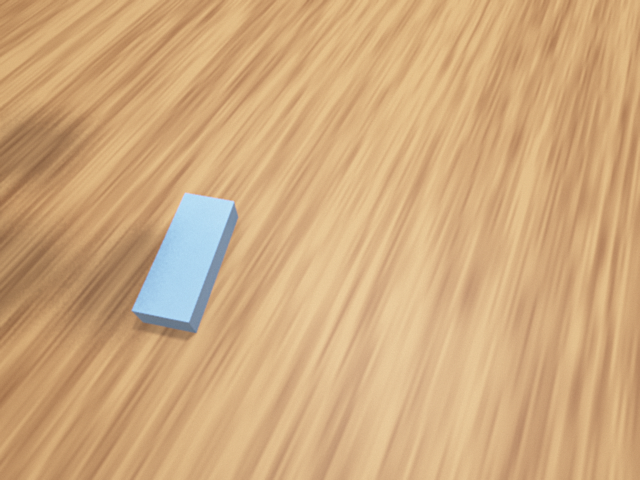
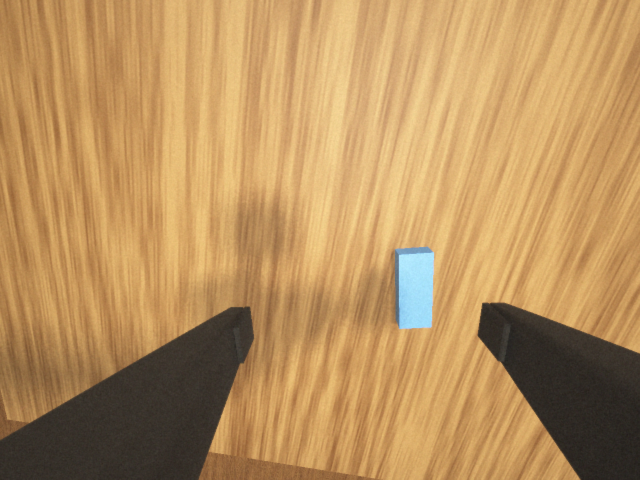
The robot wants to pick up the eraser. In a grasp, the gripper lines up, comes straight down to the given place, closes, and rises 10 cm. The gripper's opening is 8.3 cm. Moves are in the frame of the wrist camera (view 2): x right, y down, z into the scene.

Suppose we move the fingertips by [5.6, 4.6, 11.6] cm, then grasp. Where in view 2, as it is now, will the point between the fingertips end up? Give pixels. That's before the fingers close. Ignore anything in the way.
[412, 336]

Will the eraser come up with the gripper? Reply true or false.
false
